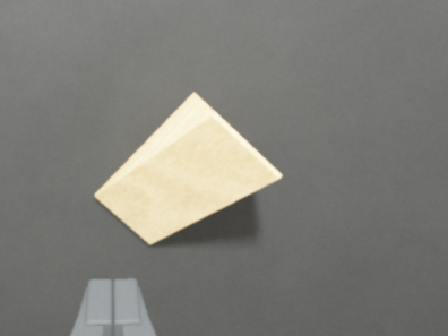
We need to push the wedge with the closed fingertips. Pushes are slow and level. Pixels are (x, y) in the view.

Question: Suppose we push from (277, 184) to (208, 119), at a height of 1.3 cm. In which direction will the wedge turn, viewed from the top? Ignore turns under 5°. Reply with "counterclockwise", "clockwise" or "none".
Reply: counterclockwise
